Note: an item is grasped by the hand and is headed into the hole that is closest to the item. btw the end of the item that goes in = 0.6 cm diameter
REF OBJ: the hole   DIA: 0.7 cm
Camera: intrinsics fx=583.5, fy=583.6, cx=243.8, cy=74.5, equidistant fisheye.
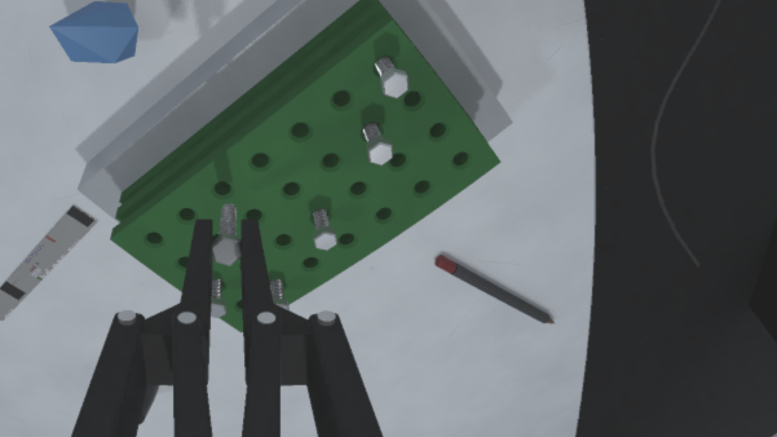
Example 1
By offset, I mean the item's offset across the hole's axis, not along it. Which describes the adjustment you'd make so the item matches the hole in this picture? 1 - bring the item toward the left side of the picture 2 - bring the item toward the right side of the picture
1
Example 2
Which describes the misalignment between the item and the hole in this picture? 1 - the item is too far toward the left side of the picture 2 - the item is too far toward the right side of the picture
2
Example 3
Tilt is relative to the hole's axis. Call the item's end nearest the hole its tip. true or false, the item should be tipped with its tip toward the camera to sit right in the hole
true
